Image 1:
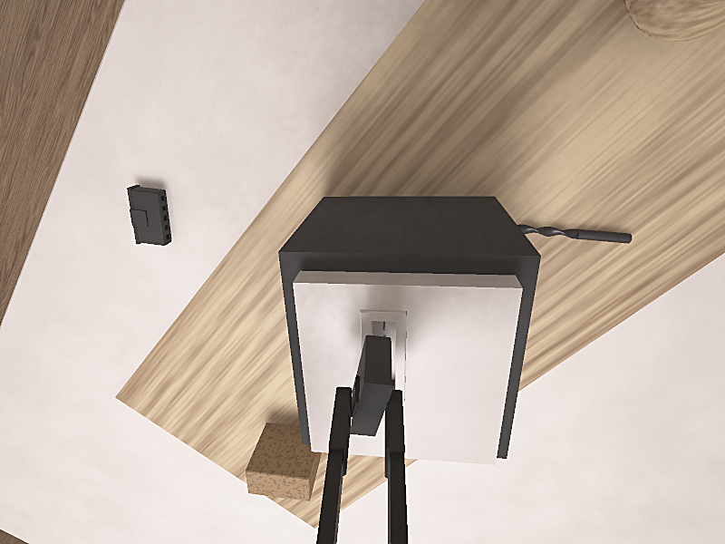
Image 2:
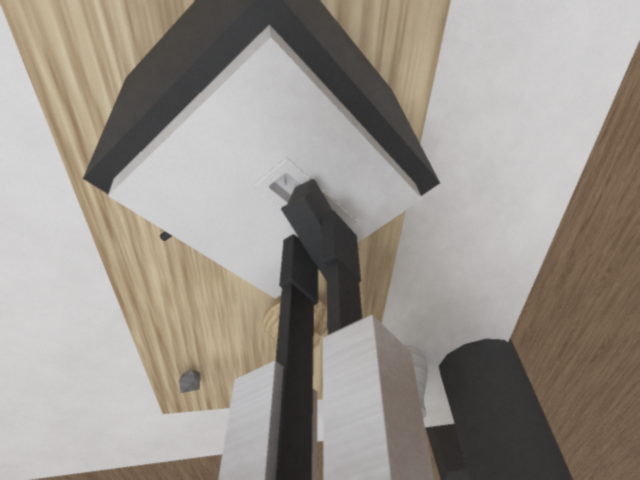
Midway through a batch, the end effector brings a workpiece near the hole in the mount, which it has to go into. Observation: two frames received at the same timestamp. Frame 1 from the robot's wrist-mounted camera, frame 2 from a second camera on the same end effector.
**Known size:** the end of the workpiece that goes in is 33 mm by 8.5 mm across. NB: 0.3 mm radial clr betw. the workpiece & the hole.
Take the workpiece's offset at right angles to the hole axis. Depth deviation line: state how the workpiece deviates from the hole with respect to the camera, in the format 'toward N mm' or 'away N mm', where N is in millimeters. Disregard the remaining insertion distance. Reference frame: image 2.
away 1.6 mm
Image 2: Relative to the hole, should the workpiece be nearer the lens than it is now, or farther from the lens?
Nearer
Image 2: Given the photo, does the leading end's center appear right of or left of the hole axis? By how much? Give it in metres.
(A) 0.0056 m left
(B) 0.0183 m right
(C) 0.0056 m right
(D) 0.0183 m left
C
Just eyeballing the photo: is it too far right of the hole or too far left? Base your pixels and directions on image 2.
It's too far right.
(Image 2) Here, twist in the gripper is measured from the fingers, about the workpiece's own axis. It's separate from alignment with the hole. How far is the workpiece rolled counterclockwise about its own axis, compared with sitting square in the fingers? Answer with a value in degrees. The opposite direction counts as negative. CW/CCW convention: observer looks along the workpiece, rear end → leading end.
-7
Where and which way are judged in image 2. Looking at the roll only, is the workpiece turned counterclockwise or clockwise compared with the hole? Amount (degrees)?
11° clockwise
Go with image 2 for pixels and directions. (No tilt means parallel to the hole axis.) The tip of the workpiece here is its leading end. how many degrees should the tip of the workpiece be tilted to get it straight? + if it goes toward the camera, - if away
+14°
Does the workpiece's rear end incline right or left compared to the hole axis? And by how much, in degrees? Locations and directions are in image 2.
13° left
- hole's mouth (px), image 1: (383, 359)
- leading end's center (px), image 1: (371, 363)
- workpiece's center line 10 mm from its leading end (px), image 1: (370, 389)
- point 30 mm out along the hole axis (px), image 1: (377, 419)
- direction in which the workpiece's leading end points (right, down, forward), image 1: [0.03, -0.69, 0.72]
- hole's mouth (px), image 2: (308, 205)
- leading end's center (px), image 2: (326, 220)
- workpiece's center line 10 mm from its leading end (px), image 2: (322, 234)
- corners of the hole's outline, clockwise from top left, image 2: (267, 186), (286, 171), (345, 222), (327, 234)
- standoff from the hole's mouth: 0.0084 m
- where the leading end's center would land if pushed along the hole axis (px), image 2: (323, 205)
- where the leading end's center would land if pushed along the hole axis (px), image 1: (373, 349)
